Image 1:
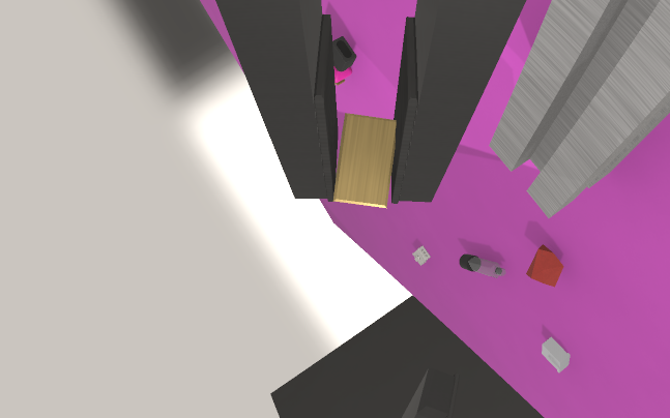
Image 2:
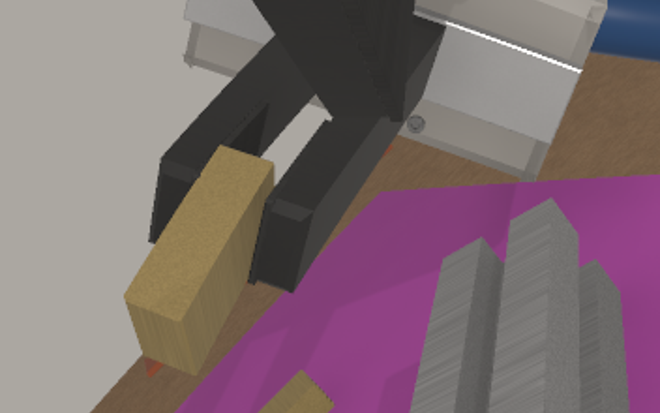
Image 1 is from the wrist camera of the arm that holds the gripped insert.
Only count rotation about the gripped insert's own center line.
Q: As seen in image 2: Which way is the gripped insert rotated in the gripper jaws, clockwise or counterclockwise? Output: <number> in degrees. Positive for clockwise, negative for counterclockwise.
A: -6.0

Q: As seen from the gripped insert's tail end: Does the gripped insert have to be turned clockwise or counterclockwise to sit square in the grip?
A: counterclockwise

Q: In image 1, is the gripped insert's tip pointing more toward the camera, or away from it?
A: away
